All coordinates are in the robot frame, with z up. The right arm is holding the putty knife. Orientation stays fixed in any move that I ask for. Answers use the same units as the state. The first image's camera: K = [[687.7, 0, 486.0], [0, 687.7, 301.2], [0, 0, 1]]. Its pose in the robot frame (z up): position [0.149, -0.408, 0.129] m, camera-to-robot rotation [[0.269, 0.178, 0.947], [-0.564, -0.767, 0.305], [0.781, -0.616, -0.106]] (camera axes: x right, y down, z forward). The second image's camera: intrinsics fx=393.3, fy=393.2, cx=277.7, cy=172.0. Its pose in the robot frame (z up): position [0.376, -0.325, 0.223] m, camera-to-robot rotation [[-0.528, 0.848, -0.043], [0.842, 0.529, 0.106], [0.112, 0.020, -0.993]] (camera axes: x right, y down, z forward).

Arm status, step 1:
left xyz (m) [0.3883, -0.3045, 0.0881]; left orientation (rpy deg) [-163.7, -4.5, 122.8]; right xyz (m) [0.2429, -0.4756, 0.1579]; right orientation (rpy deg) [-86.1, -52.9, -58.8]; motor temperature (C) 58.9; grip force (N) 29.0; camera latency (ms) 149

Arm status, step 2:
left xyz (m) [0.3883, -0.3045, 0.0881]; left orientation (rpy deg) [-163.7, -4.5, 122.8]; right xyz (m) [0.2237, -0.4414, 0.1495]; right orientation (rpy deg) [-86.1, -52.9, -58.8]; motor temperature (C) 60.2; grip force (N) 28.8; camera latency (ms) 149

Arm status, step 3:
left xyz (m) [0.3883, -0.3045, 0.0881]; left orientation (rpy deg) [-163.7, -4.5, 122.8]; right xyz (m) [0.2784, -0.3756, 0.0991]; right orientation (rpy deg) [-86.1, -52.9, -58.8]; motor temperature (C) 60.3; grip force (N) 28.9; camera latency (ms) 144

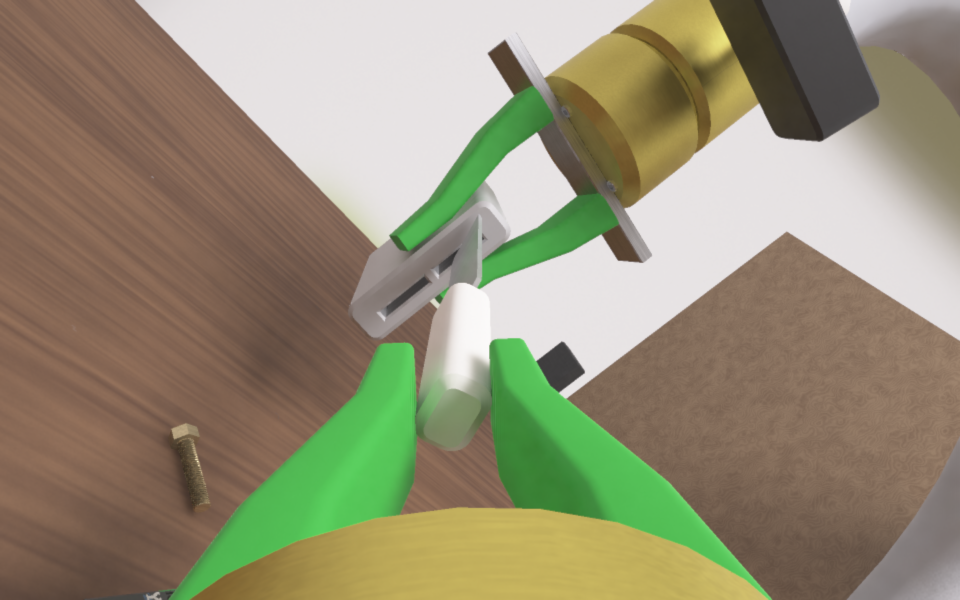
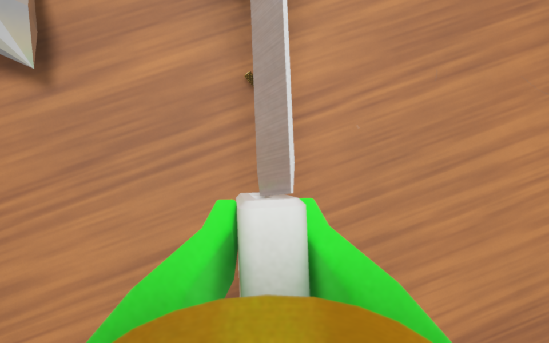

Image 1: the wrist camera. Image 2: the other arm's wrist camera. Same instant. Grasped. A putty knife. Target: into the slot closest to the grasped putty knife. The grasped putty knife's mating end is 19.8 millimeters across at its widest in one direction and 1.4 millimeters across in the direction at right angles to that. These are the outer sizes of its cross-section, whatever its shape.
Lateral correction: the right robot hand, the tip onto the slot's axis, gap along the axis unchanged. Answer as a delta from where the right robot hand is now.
[0.0022, -0.0027, -0.0067]

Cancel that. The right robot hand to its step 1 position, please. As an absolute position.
[0.2429, -0.4756, 0.1579]
